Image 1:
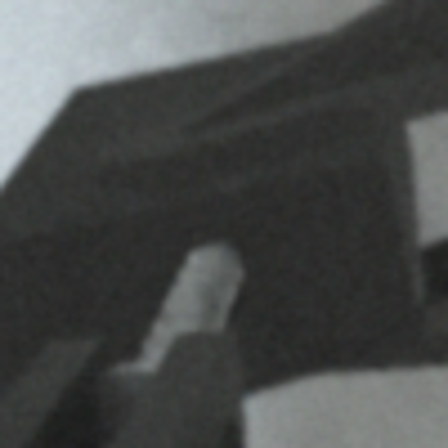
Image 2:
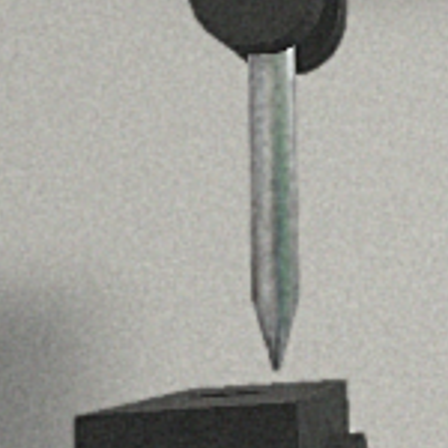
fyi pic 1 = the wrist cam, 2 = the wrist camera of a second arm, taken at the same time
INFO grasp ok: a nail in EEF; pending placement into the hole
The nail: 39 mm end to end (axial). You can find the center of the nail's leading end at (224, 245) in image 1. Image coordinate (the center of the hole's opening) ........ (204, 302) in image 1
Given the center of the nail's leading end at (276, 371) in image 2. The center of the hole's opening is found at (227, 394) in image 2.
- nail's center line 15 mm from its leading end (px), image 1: (197, 307)
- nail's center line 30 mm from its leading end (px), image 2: (271, 76)
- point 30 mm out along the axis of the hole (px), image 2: (218, 102)
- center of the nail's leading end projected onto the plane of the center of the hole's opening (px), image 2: (277, 393)
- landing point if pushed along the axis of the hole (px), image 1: (226, 237)

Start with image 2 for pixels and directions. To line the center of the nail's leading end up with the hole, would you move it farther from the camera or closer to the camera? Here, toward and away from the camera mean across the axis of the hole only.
farther

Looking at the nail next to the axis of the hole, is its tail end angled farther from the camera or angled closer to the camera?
farther

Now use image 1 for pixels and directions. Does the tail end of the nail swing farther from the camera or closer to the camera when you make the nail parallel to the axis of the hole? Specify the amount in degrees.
closer, 1°
